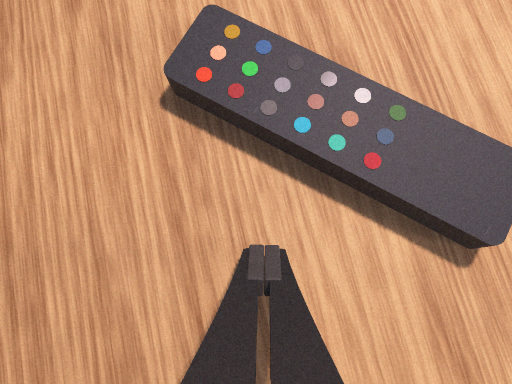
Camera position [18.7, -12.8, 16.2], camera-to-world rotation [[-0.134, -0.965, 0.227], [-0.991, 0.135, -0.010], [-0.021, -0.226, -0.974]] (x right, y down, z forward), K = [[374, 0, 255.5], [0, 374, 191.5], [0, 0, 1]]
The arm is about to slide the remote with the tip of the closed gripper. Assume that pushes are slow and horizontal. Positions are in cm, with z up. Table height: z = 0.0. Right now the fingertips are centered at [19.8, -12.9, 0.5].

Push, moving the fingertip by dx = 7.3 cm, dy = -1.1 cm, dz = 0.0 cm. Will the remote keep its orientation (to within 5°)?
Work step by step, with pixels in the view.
The push goes from [264, 252] to [266, 89].
In the view, it goes mostly up.
The center of mass is at [337, 122].
The push's line passes left of the center of mass.
Pushing up, left of the center of mass, turns it clockwise.
Answer: No
